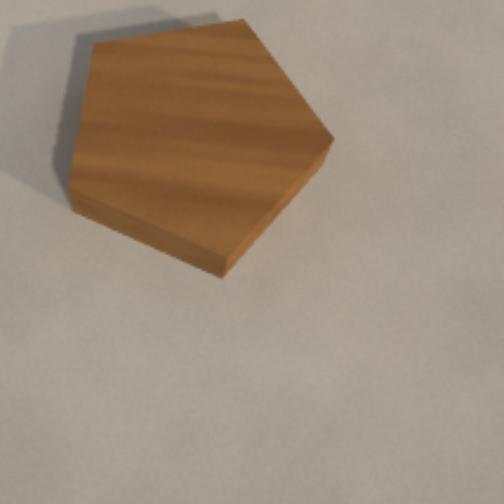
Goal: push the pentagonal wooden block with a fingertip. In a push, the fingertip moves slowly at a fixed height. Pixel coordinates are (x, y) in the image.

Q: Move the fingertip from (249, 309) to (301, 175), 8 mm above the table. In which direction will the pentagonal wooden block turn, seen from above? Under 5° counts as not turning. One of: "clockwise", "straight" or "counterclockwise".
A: counterclockwise
